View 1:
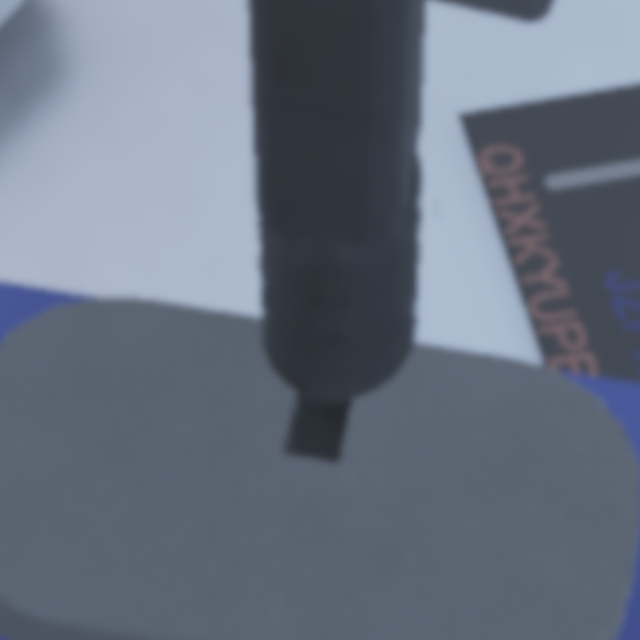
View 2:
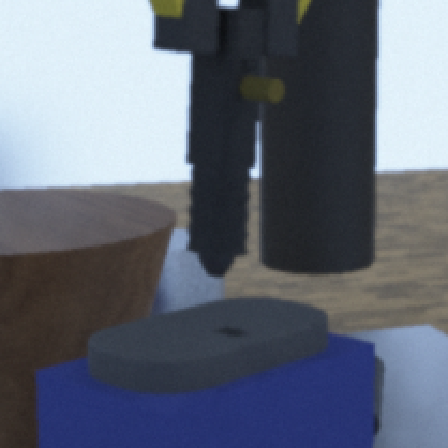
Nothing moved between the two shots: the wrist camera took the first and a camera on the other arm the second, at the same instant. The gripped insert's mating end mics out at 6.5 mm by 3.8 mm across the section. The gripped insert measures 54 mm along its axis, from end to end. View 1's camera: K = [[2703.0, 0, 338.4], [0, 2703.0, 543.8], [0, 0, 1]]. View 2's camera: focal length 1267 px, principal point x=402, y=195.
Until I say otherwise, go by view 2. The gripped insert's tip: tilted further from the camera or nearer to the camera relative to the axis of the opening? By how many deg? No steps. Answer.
1° nearer
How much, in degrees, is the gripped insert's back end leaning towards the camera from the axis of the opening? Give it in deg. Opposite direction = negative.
-1
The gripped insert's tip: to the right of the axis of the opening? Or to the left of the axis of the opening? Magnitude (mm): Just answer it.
3.1 mm left
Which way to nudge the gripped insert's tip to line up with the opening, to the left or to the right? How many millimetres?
3.1 mm right
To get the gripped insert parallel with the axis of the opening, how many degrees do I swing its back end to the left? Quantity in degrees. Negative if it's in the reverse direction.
3
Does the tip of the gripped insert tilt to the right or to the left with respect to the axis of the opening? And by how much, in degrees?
3° left
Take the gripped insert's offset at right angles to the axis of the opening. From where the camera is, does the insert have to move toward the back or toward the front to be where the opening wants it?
front
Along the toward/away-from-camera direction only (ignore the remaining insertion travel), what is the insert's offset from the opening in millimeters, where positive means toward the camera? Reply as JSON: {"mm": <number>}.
{"mm": -0.9}
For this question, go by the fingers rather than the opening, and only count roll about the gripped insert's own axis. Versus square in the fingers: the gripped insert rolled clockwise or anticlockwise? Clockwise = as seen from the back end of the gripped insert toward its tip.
Anticlockwise
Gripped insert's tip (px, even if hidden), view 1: x=339, y=367
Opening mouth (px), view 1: x=318, y=419
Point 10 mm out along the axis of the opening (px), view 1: x=323, y=344
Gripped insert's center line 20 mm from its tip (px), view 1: x=339, y=187
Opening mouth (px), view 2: x=231, y=331
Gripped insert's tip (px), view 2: x=215, y=275
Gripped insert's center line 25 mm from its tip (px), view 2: x=221, y=153
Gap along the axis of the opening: 11.4 mm
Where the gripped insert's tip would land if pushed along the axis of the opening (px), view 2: x=215, y=330
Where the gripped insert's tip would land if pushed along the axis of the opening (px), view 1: x=333, y=452
